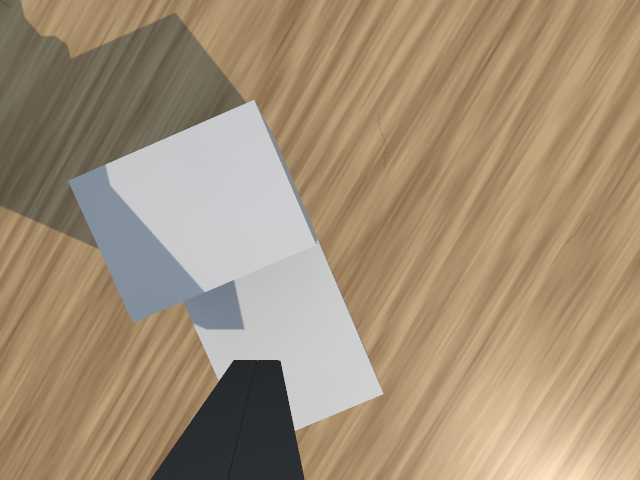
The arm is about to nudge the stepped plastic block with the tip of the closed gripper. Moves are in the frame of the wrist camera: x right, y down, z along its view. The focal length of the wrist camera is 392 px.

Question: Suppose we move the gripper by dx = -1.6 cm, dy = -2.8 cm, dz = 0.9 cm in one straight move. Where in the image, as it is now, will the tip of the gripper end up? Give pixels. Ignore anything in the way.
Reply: [212, 274]

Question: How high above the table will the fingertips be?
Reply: 2.2 cm

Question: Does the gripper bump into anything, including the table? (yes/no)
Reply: yes

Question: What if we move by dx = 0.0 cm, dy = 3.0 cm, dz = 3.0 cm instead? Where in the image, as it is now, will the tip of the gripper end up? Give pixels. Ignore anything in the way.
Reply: [272, 434]

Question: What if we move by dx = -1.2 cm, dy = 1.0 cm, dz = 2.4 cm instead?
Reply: [236, 383]
